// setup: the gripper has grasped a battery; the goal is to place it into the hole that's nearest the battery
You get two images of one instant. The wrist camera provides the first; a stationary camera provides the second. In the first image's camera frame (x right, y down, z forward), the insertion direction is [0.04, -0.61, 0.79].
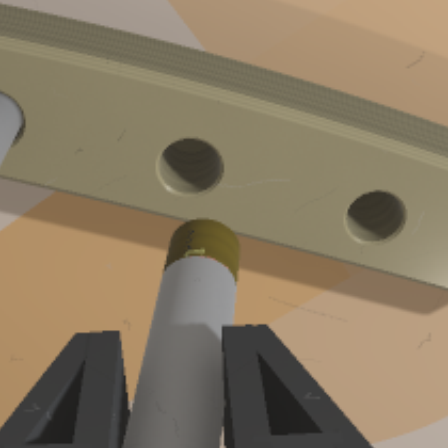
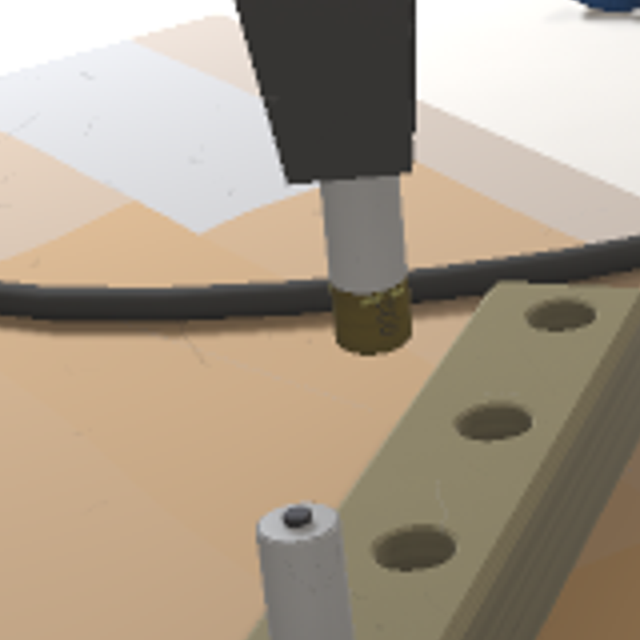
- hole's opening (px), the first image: (189, 167)
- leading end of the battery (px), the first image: (205, 247)
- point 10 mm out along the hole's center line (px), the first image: (188, 194)
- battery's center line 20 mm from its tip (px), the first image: (190, 335)
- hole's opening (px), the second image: (415, 547)
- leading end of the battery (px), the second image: (374, 337)
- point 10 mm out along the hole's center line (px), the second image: (408, 483)
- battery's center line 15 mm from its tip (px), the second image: (365, 240)
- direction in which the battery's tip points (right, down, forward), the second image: [0.03, 0.90, 0.44]
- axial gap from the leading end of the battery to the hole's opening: 31.2 mm
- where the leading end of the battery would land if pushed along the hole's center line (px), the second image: (396, 538)
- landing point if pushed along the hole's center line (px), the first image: (205, 154)
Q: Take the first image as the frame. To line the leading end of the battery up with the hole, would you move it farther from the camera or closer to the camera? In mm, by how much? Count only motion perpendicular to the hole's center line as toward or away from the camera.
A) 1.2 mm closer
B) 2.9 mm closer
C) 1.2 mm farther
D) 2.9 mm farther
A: D
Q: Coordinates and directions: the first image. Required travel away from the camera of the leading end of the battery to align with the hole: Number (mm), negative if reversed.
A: 2.9
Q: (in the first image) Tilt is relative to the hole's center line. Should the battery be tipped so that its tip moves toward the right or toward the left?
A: Its tip should move toward the left.
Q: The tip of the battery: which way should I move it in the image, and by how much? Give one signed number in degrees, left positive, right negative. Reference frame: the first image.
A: 5°
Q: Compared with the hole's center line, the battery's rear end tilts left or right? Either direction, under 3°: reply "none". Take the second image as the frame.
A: none
